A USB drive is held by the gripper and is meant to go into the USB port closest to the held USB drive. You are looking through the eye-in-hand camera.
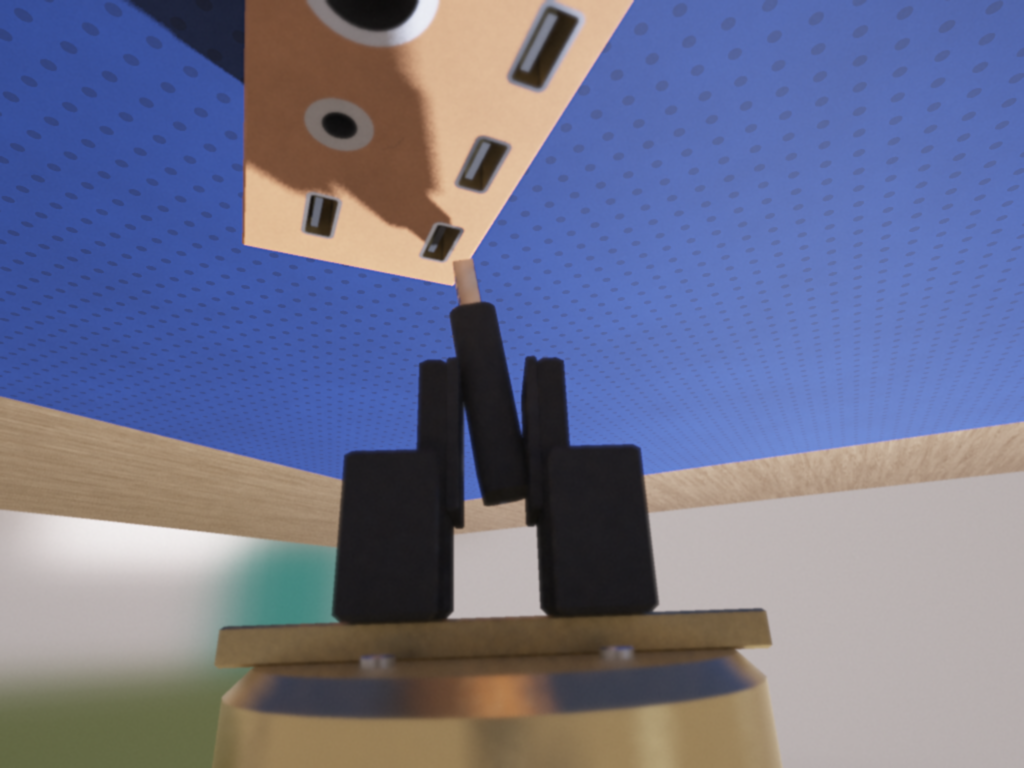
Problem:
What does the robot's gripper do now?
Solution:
Swing the USB drive's tail end 9° left, pivoting on its tip. Roll it 22° clockwise, as seen from its tail end. Move the USB drive 5 mm left and 2 mm towards the camera. Then guide it straight in.
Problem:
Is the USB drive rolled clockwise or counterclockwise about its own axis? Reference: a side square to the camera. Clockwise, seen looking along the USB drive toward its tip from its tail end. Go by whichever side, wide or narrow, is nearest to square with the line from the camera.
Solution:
Clockwise
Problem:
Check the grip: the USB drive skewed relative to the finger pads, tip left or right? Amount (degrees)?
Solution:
Left, 9°
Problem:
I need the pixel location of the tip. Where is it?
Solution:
[464, 274]
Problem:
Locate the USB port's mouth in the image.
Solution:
[440, 243]
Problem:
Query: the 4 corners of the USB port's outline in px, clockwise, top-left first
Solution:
[437, 223], [461, 229], [443, 261], [421, 256]
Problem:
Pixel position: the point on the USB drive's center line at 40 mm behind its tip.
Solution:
[496, 446]
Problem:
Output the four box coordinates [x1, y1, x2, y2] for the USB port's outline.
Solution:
[421, 223, 461, 261]
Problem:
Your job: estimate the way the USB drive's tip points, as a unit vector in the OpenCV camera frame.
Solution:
[-0.19, -0.91, 0.36]
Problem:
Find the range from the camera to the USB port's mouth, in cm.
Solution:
13.3 cm
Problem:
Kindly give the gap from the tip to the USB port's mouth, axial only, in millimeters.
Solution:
7 mm
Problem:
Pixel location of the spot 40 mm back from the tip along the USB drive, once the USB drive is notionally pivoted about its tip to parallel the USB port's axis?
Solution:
[464, 449]
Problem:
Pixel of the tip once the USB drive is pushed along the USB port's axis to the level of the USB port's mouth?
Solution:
[463, 249]
